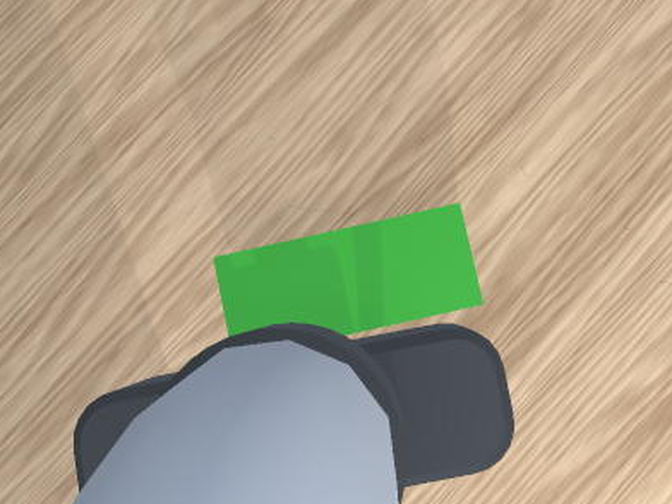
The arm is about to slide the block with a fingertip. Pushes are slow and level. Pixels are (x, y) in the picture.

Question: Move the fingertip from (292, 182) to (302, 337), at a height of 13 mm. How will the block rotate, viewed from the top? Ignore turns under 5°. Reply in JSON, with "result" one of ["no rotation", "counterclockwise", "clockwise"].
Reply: {"result": "counterclockwise"}
